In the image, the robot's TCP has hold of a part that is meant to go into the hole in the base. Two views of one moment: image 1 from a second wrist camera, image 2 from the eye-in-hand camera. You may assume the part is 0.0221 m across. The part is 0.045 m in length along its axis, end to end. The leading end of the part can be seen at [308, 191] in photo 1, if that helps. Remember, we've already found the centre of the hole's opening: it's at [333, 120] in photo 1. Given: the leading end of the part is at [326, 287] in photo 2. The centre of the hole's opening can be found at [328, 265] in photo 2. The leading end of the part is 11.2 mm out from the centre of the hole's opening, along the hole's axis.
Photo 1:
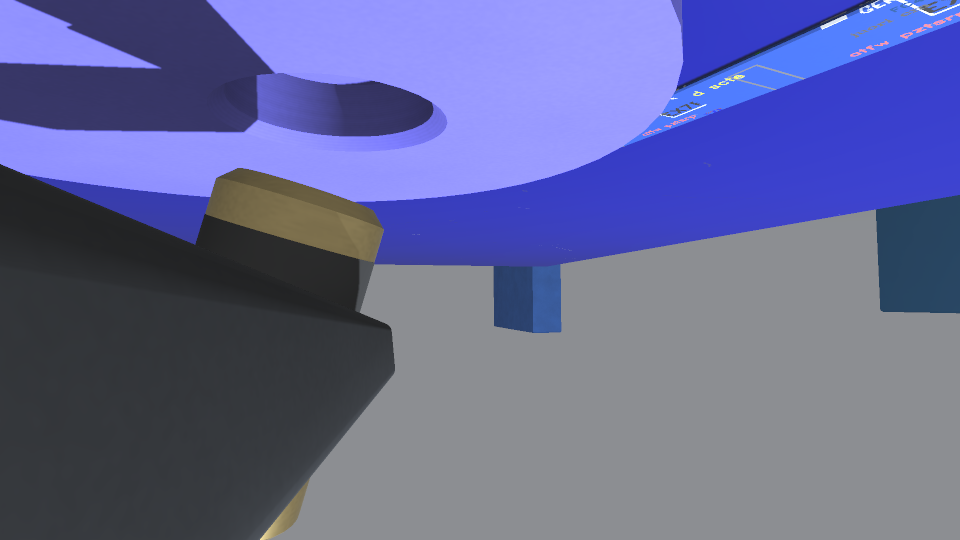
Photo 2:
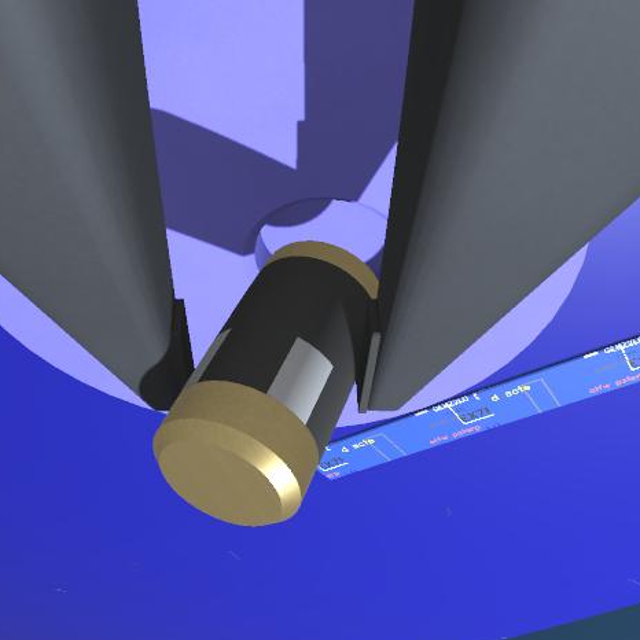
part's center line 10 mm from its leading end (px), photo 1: [286, 262]
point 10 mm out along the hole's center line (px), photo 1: [332, 189]
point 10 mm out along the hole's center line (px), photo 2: [326, 302]
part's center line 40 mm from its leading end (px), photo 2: [233, 459]
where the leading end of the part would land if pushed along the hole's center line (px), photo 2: [329, 246]
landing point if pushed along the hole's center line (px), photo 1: [309, 109]

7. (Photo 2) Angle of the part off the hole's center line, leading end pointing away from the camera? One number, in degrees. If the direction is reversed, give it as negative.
4.7

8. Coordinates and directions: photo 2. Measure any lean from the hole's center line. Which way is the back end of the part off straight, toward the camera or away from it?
Toward the camera, by 4.7°.

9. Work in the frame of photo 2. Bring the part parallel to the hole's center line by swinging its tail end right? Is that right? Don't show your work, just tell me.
yes

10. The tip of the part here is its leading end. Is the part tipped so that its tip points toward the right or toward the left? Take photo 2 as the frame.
Its tip points toward the right.

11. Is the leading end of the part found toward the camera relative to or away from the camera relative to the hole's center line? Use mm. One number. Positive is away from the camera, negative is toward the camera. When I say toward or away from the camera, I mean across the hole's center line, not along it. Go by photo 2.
-5

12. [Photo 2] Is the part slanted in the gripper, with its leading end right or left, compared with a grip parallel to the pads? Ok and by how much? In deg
right, 21.5°

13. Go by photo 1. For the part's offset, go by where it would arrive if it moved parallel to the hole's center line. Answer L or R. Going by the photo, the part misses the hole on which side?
L

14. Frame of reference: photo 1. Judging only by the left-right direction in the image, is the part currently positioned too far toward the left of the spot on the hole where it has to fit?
Yes
